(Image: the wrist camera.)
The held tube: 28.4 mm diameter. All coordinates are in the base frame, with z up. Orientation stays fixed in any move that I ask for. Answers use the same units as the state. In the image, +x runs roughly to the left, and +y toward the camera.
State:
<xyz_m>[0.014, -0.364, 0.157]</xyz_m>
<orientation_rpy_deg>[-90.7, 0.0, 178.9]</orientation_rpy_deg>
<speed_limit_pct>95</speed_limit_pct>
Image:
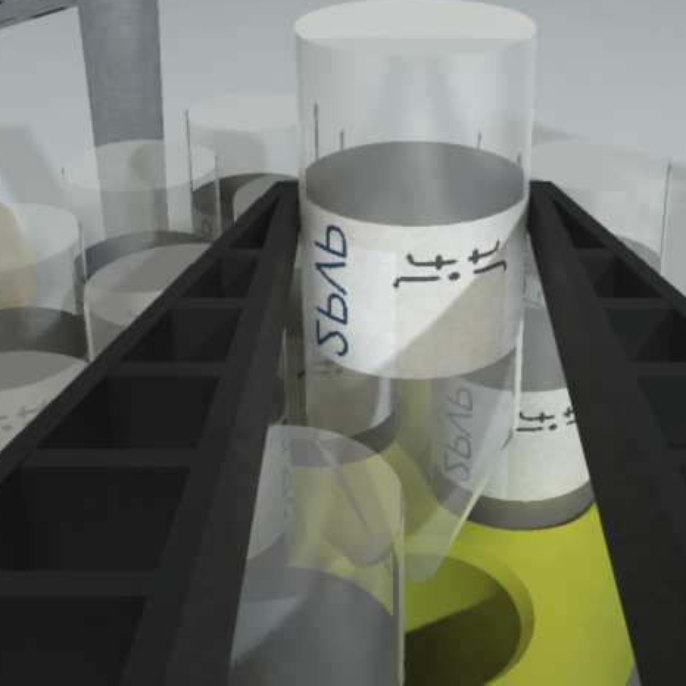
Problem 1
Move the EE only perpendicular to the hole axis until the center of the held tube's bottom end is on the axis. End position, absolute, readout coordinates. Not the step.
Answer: [0.013, -0.362, 0.157]
